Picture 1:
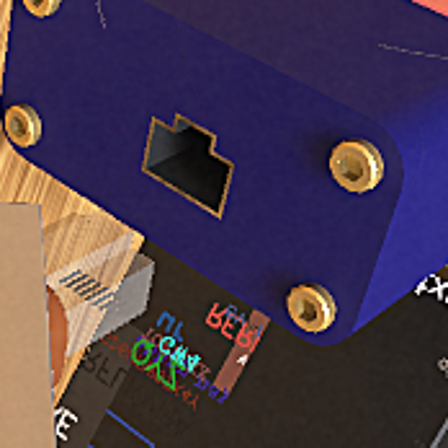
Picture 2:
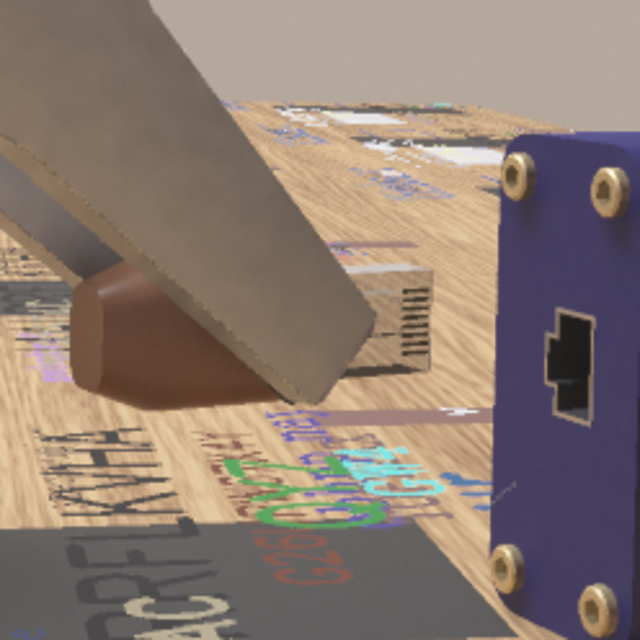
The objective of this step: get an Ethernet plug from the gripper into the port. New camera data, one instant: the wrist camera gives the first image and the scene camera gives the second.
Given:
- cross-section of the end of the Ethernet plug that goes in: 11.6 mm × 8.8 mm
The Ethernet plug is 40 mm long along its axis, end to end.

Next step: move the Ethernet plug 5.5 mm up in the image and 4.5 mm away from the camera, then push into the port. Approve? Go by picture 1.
Yes. It's already straight, so go ahead.
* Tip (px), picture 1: [111, 260]
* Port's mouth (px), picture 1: [186, 167]
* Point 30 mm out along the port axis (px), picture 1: [14, 253]
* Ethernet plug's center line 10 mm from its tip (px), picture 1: [47, 294]
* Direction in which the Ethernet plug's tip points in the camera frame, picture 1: [0.70, -0.33, 0.64]
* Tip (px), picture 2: [417, 317]
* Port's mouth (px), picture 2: [574, 366]
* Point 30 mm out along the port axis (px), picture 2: [353, 383]
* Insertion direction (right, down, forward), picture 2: [0.86, 0.03, 0.51]
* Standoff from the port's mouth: 21.9 mm
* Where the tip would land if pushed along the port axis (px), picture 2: [576, 307]
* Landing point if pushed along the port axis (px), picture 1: [231, 195]
